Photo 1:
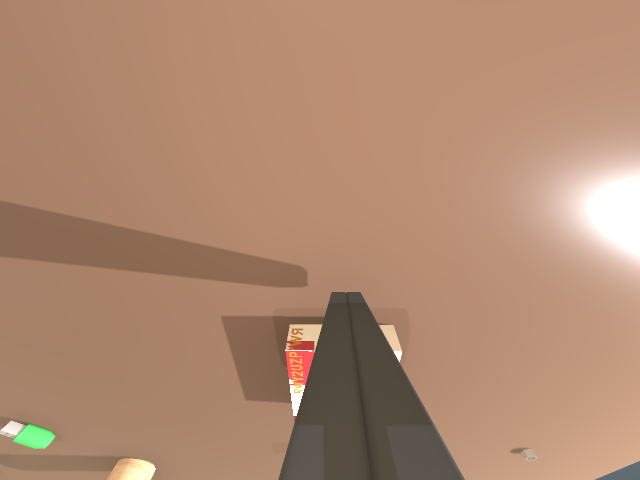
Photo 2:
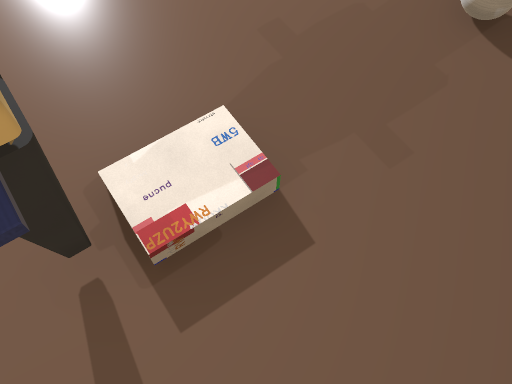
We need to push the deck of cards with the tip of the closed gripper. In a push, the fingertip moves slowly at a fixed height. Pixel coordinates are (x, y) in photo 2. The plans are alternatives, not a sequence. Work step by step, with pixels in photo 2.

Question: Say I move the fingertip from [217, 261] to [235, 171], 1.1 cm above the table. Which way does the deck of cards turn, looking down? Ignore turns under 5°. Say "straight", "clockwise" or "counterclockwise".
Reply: Center of mass: [190, 180]
Looking along the push, its line passes 2.5 cm right of the center of mass.
Pushing on the right turns it counterclockwise.
Answer: counterclockwise

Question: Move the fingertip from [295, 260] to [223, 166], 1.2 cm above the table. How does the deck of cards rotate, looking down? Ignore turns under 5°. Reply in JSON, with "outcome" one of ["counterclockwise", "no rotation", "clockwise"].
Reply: Center of mass: [190, 180]
Looking along the push, its line passes 2.0 cm right of the center of mass.
Pushing on the right turns it counterclockwise.
Answer: {"outcome": "counterclockwise"}
